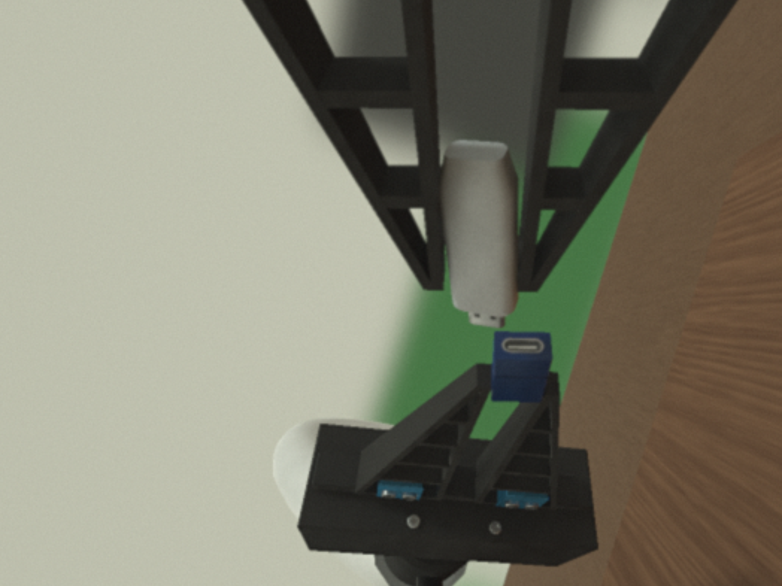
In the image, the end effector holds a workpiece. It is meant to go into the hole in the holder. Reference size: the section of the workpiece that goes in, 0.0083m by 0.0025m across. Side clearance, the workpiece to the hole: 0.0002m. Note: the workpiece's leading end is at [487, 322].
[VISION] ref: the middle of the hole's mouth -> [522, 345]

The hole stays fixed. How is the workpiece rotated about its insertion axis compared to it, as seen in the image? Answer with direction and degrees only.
clockwise 14 degrees

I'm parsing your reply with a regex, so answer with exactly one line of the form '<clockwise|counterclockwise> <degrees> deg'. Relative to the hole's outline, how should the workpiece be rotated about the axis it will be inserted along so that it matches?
counterclockwise 14 deg

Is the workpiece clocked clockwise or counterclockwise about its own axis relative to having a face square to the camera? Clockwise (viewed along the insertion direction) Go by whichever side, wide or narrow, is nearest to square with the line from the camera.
clockwise

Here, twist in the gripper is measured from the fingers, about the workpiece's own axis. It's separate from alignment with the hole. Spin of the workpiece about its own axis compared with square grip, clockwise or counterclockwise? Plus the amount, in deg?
clockwise, 14 deg

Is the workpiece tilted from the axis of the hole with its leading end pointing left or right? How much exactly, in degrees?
right, 5 deg

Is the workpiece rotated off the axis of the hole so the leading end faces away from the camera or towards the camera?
towards

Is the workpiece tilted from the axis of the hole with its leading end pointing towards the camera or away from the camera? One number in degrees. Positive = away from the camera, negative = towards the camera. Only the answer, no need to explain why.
-8

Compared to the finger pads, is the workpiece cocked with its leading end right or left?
right
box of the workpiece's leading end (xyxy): [469, 316, 505, 328]
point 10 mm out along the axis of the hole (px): [526, 321]
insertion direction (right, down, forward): [0.01, 0.58, 0.81]
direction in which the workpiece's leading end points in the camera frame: [0.08, 0.69, 0.72]
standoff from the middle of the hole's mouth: 6.5 mm
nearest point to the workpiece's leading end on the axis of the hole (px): [525, 330]
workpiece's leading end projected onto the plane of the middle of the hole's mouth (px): [486, 338]
